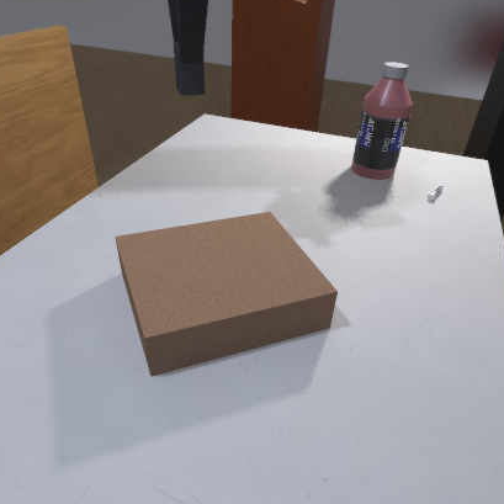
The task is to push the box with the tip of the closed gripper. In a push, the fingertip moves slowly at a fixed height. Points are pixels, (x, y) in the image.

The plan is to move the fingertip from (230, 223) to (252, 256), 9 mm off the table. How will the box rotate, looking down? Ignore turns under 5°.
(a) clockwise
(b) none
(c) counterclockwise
a
